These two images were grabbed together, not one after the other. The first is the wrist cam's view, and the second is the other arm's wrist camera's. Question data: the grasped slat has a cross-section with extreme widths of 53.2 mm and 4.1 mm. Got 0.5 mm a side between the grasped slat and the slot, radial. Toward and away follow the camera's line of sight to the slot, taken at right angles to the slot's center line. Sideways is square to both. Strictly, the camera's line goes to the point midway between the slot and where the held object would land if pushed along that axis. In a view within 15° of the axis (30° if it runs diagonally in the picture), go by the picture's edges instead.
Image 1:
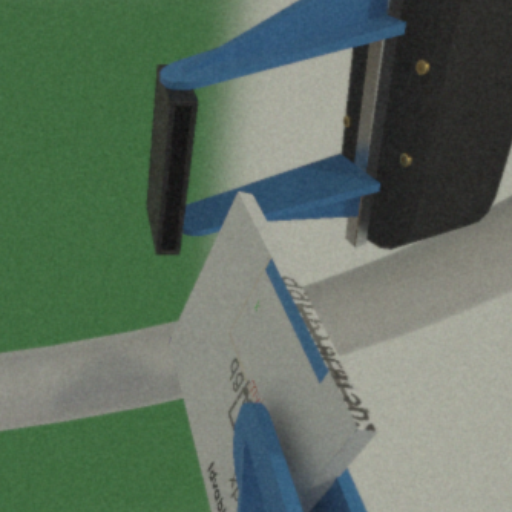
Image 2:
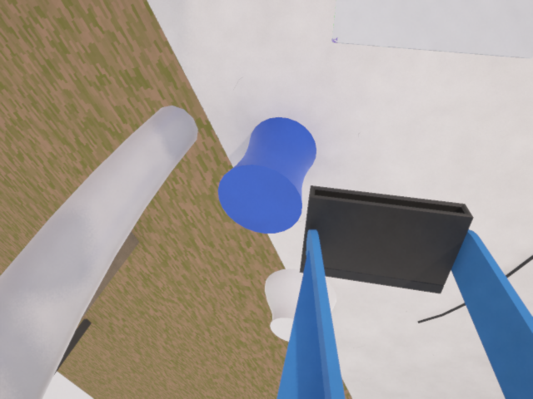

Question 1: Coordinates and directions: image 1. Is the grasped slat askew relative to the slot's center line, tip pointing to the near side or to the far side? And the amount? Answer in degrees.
2° to the near side
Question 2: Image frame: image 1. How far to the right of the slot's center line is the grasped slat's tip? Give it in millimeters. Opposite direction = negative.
1.6
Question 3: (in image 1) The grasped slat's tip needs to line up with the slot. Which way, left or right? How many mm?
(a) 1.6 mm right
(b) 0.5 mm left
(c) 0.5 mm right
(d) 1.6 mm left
d
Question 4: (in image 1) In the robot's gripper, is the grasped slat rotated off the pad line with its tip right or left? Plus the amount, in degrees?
2° left
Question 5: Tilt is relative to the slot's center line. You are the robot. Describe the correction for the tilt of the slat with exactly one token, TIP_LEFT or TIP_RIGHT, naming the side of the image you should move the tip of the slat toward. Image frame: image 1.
TIP_RIGHT
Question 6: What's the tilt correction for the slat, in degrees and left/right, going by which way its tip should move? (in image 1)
2° right
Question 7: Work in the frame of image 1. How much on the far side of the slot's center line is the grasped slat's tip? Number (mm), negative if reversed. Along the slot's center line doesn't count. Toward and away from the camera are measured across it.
2.4
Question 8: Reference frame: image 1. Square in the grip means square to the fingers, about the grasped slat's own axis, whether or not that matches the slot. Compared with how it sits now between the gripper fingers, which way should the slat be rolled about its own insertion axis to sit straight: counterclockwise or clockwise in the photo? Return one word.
counterclockwise
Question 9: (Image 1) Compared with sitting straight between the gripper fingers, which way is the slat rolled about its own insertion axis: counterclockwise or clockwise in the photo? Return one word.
clockwise
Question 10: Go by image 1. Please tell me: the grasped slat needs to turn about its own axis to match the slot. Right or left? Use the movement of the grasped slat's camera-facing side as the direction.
Left
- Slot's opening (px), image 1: [175, 185]
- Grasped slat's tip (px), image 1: [206, 273]
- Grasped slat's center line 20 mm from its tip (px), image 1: [222, 317]
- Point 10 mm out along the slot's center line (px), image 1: [179, 198]
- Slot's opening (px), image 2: [387, 199]
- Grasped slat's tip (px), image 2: [422, 48]
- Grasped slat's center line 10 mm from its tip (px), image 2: [432, 9]
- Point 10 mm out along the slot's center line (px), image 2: [393, 176]
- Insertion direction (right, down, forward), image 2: [-0.04, 0.85, 0.52]
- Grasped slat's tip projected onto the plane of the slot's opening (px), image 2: [383, 202]
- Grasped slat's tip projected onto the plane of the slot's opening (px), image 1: [181, 189]
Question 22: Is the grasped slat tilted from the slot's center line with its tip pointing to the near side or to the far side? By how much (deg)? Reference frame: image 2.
3° to the far side
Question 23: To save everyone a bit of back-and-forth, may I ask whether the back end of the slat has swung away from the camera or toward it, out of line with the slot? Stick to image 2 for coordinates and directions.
Toward
